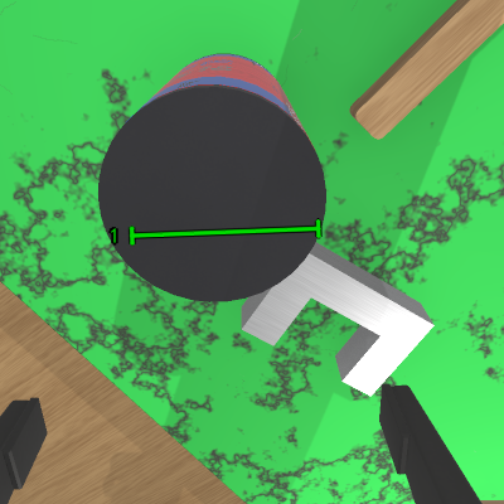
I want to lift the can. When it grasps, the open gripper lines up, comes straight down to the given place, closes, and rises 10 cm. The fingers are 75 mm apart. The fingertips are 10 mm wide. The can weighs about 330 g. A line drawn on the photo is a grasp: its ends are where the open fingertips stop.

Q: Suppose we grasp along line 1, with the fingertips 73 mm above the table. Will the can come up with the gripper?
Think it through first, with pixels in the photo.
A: Open fingertips: [132, 235] and [318, 228]
Way in: clear.
The fingers overlap it by 49 mm from their tips.
They meet a corner or a slope.
That's too steep for friction to hold.
Answer: No.
